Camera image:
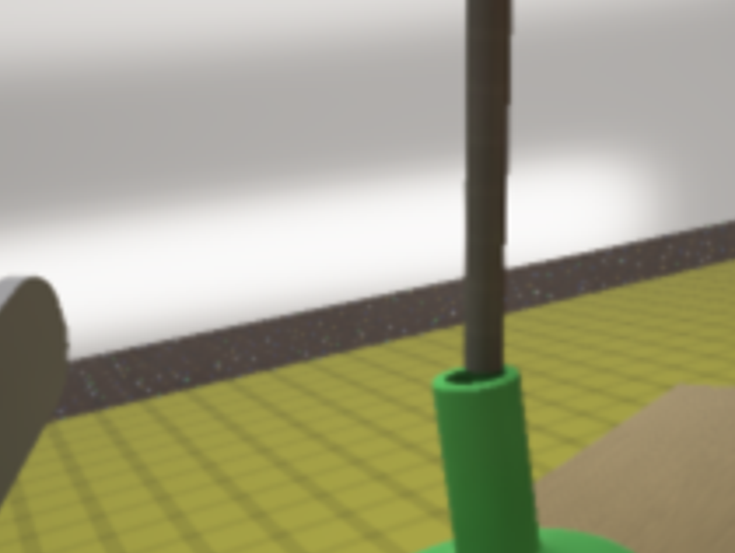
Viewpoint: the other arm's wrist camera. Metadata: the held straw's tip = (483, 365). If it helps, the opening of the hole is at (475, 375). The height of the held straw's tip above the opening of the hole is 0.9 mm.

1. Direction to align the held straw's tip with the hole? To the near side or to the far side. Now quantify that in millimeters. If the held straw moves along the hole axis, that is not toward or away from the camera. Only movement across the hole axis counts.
Hard to tell from this view: somewhere between 10 mm to the near side and 0 mm. A closer look or another angle would help.
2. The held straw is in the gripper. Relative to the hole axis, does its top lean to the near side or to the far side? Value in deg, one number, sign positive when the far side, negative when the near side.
-10.0
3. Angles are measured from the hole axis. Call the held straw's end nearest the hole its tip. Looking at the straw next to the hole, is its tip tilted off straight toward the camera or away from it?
Its tip is tilted off away from the camera.
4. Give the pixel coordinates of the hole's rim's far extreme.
(474, 367)
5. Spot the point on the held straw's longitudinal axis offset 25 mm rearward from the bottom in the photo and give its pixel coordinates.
(485, 219)
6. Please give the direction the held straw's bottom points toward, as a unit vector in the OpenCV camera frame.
[-0.02, 0.93, 0.37]
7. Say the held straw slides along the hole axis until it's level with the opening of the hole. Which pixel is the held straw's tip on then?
(484, 370)
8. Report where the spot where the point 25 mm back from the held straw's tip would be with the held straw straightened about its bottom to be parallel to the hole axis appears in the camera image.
(464, 215)
